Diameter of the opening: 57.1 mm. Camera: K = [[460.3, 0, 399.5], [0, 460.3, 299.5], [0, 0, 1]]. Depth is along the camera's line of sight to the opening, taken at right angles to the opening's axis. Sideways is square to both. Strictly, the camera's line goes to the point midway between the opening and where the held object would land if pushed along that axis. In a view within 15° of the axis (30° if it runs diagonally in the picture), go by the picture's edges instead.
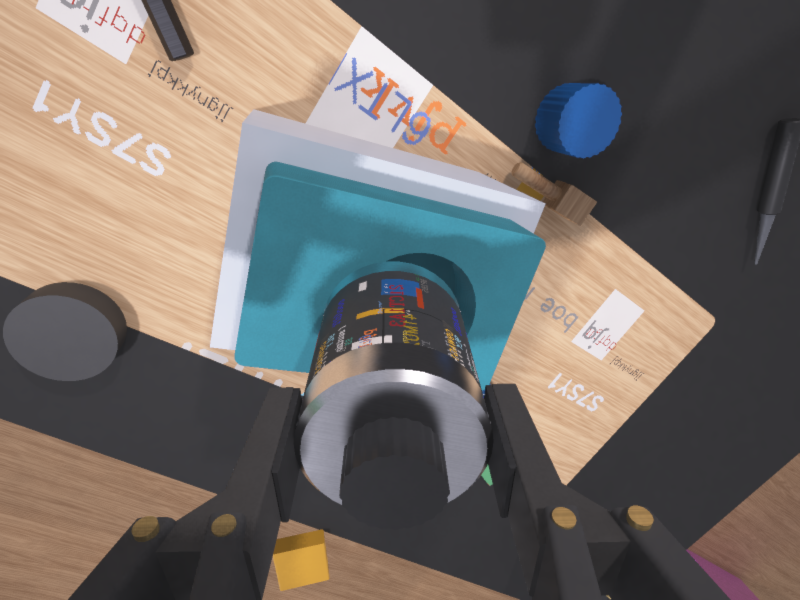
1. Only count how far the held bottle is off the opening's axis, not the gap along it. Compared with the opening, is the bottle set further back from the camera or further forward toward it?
Further forward
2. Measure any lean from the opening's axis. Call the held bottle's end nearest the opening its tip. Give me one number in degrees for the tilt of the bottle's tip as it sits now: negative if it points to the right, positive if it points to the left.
-12°
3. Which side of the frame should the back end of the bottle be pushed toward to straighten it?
Right
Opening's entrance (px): x=413, y=315
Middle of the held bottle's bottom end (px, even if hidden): x=392, y=321
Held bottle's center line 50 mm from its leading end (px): x=393, y=411
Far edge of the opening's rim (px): x=436, y=363
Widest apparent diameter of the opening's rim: 133 px
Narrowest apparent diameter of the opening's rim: 113 px
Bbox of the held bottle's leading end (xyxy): [329, 264, 454, 371]
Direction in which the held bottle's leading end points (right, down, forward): [-0.02, -0.48, 0.88]
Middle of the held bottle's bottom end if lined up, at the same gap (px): x=423, y=334
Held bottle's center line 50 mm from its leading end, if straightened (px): x=429, y=401
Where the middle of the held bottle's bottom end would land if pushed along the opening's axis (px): x=383, y=303
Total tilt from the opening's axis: 12 degrees
